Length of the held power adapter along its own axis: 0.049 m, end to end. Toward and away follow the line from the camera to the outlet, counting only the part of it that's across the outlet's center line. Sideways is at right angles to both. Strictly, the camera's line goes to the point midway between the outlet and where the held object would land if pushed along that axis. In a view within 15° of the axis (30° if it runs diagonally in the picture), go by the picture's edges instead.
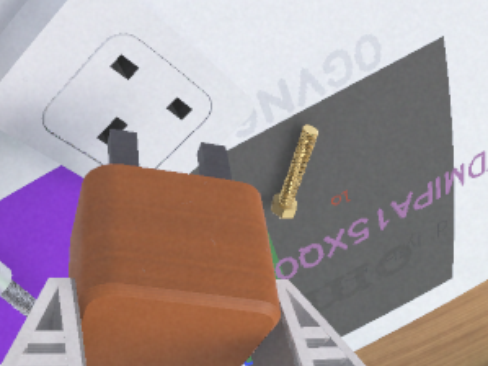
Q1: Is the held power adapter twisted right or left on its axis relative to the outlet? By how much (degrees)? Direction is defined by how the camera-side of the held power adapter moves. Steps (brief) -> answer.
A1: Across its tip, its midline runs from (102, 161) to (211, 176)
Matched to the outlet, that would run from (118, 139) to (194, 195)
So it's rolled about 34° left
Final answer: 34 degrees left
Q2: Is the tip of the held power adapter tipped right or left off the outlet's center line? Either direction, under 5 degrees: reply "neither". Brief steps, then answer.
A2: Tip at (158, 168)
30 mm back along its center line: (165, 267)
If it were straight, that would be at (198, 253)
The difference has a component of 35.9 px left
At about 4.53 px/mm, that's 35.9 / 4.53 = 7.9 mm
Its rear end leans asin(7.9 / 30) = 15° that way, so its tip points right
Final answer: right
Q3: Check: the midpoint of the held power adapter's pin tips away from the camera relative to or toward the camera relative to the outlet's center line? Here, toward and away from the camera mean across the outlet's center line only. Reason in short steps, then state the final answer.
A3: Tip at (158, 168), outlet at (130, 112)
Gap along the axis ≈ 23.4 mm
Pushed straight in, it lands at (133, 118)
Its miss has a component of 6.4 px away from the camera
Scale that way ≈ 2.93 px/mm
Offset = 6.4 / 2.93 = 2.2 mm
Final answer: away
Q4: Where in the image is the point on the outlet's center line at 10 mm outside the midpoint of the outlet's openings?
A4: (140, 132)
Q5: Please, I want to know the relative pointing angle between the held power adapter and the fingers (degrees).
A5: 9
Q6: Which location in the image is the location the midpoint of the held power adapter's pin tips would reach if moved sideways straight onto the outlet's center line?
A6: (155, 162)
